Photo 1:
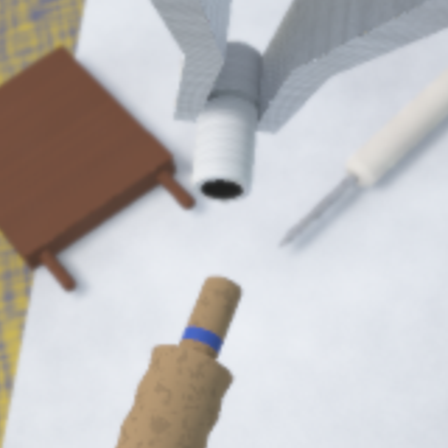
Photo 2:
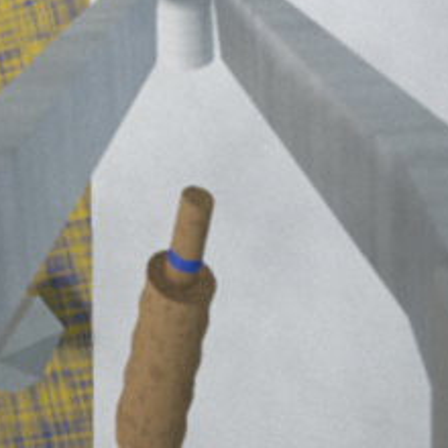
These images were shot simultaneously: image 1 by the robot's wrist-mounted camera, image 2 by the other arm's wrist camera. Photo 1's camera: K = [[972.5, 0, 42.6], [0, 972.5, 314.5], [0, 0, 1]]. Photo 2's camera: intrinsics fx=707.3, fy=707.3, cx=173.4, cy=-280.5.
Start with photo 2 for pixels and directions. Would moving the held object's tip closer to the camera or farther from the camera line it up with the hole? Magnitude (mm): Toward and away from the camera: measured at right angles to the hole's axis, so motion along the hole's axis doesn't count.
8.4 mm farther
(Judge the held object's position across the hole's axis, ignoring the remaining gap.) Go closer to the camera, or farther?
Farther.
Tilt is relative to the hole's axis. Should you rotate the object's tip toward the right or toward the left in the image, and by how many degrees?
Toward the left, 15°
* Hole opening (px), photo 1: (221, 189)
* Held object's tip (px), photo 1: (224, 285)
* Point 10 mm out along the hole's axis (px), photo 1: (216, 242)
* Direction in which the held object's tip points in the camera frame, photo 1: [0.40, -0.86, 0.32]
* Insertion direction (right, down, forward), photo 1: [0.14, -0.94, 0.32]
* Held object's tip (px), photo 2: (198, 196)
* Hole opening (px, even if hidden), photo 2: (188, 59)
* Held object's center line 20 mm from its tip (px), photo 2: (174, 307)
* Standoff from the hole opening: 20.9 mm
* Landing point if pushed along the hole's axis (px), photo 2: (192, 79)
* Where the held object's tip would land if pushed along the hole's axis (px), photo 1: (234, 167)
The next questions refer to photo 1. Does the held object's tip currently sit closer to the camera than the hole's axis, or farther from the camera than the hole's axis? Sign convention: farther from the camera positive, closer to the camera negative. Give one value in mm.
-8.2
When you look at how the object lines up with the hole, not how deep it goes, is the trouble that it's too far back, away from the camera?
No
